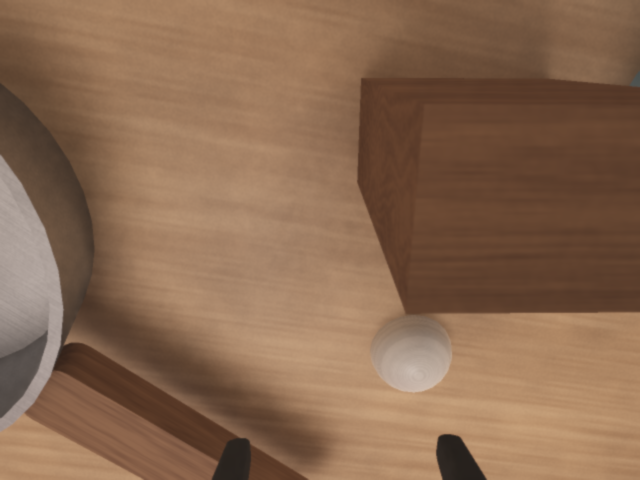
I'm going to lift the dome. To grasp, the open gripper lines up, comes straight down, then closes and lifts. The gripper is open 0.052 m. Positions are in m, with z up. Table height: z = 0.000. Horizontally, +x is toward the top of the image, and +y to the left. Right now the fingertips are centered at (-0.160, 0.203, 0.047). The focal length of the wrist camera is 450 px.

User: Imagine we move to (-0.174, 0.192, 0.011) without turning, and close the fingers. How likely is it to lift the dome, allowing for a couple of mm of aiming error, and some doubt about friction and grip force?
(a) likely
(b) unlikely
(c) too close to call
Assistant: b
